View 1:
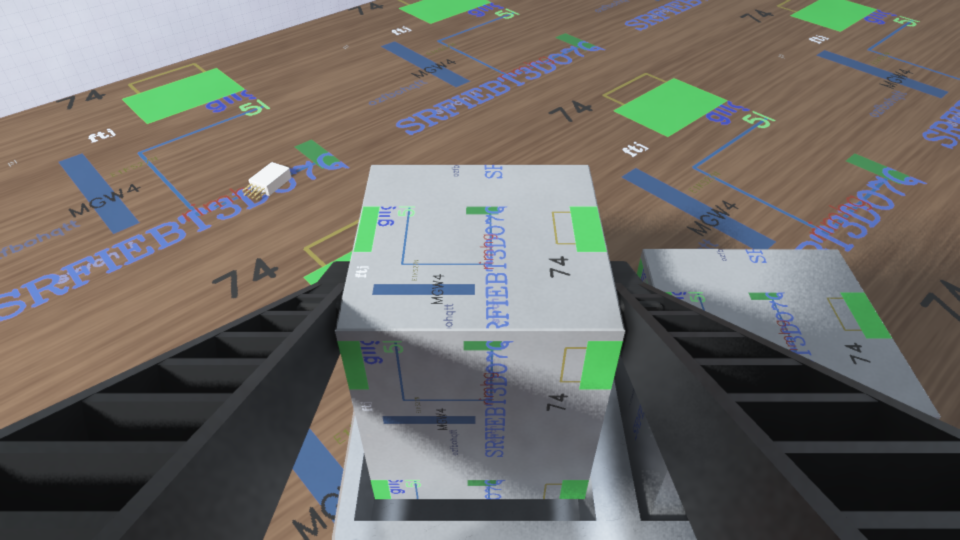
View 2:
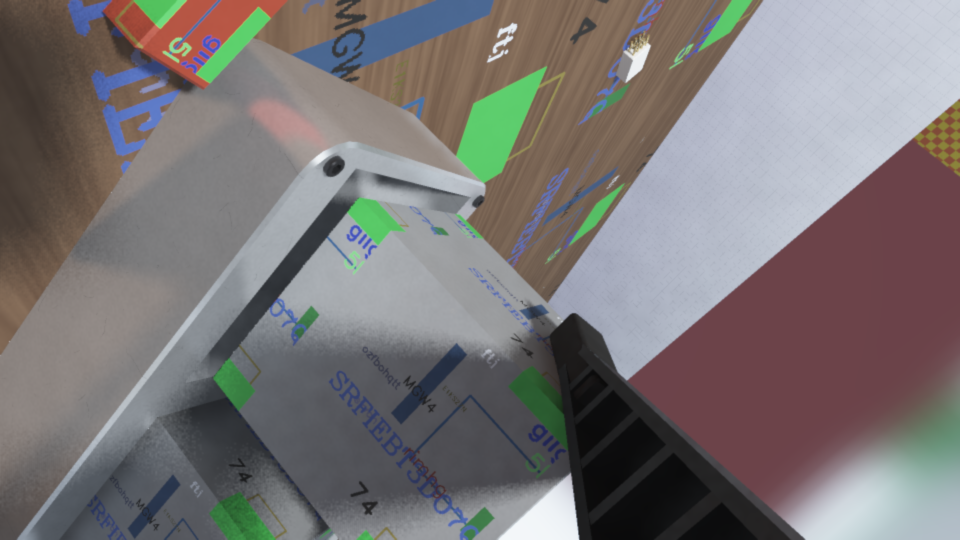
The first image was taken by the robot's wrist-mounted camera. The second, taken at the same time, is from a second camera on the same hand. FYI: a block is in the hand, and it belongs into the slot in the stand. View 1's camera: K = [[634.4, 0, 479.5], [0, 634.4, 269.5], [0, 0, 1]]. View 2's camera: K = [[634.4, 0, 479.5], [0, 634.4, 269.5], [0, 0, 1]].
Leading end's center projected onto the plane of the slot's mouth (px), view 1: x=479, y=414
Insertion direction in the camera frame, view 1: [0.00, 0.72, 0.69]
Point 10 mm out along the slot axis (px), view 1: x=475, y=396
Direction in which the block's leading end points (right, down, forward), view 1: [0.00, 0.72, 0.69]
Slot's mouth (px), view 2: x=346, y=277
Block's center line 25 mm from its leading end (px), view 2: x=414, y=358
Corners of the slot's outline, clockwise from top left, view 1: x=381, y=335, x=571, y=335, x=596, y=520, x=353, y=520
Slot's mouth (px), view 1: x=475, y=416
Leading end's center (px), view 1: x=480, y=410
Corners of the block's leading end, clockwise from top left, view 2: x=358, y=196, x=459, y=213, x=344, y=345, x=212, y=376
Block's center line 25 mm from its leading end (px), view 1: x=480, y=356
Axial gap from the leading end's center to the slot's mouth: 2 mm
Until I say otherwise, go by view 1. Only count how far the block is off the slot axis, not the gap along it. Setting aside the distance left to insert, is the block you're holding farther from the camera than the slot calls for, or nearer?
Farther
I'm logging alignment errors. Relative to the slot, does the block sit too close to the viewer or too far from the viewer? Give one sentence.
It sits too far from the viewer.
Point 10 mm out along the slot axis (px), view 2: x=371, y=306
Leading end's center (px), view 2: x=350, y=285
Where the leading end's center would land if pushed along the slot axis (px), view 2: x=345, y=281
